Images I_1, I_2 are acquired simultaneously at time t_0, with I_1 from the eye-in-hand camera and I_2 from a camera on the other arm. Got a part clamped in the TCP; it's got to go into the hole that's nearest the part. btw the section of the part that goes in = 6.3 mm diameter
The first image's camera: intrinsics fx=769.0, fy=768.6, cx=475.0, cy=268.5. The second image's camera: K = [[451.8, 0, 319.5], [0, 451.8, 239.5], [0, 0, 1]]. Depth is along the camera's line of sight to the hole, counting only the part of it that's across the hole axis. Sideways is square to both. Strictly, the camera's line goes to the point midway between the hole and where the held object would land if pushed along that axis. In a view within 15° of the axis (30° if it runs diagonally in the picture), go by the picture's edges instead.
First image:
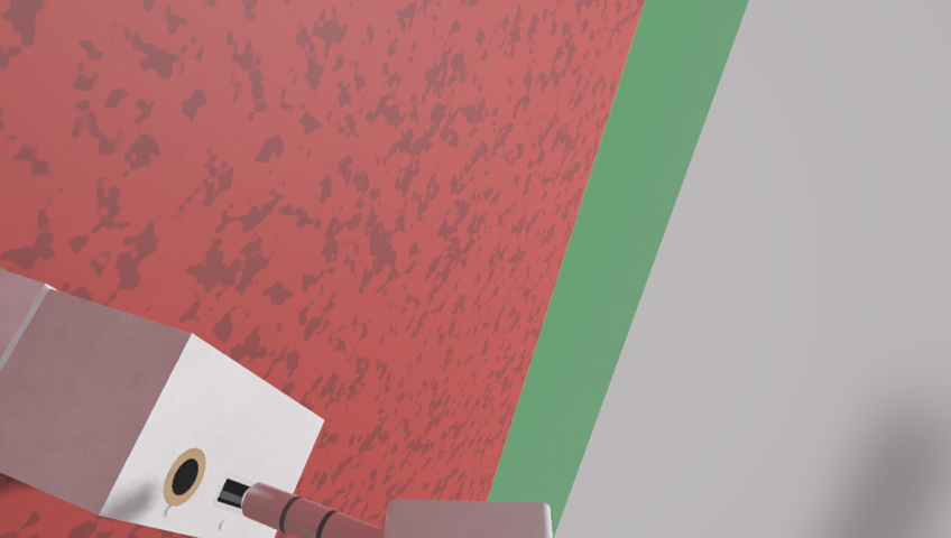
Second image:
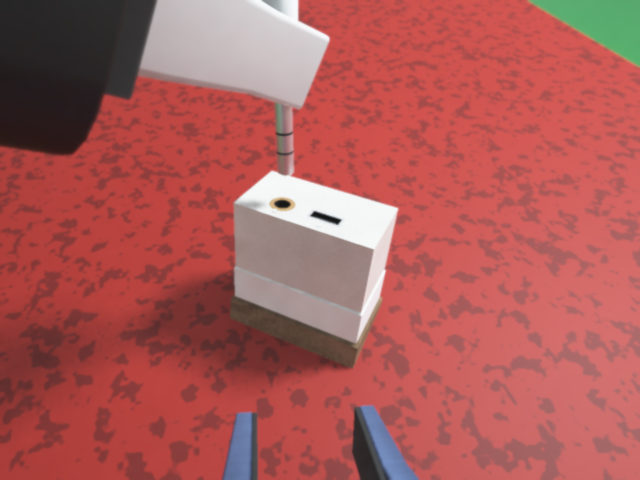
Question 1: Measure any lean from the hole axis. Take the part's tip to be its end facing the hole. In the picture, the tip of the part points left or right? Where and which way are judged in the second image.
right
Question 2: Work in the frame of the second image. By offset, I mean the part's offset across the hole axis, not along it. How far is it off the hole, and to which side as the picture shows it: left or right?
0.7 mm to the right
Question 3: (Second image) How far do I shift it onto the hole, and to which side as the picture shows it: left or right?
0.7 mm to the left
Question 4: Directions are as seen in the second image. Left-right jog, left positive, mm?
0.7 mm
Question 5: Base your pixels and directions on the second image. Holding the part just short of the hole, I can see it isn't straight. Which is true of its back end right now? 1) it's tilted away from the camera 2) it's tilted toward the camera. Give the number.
1
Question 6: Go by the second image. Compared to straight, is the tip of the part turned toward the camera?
Yes
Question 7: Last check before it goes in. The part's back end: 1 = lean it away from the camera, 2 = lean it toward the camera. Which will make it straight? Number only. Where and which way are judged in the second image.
2
